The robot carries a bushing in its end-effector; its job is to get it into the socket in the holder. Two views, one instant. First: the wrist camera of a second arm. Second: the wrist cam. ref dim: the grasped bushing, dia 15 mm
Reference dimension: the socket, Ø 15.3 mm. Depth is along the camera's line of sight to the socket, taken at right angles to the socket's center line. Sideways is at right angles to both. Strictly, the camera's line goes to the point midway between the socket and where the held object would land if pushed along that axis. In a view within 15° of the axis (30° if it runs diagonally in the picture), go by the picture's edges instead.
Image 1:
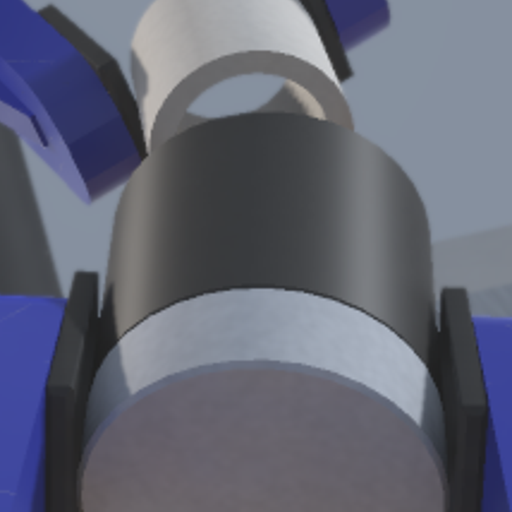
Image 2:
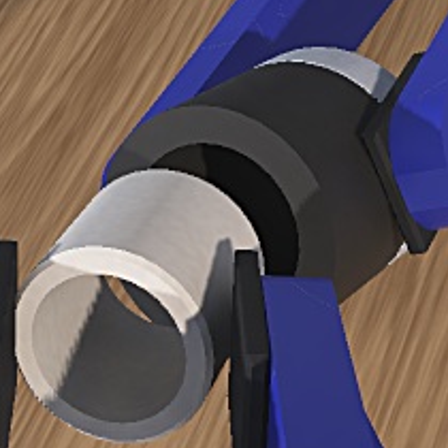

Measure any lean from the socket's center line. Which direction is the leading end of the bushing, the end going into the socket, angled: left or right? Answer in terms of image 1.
right
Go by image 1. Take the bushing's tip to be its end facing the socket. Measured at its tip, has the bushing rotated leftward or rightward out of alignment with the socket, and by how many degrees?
Rightward, 10°
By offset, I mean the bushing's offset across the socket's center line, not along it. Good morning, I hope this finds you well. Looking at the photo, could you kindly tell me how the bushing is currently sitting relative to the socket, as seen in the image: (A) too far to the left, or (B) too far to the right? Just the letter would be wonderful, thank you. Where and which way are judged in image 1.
A
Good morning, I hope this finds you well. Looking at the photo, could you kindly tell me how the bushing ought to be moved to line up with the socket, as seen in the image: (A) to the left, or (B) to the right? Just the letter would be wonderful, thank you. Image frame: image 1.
B
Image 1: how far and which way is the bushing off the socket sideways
1.6 mm left
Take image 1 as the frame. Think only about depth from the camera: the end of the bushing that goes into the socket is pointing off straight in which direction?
Toward the camera
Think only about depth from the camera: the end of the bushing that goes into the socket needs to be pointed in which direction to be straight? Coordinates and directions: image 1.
Away from the camera
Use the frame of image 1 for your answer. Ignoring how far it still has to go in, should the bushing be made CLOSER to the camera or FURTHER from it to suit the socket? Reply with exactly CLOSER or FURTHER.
FURTHER
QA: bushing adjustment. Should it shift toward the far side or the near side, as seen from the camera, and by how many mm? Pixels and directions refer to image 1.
Far side, 0.6 mm
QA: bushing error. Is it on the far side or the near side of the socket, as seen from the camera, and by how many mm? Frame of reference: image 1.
Near side, 0.6 mm
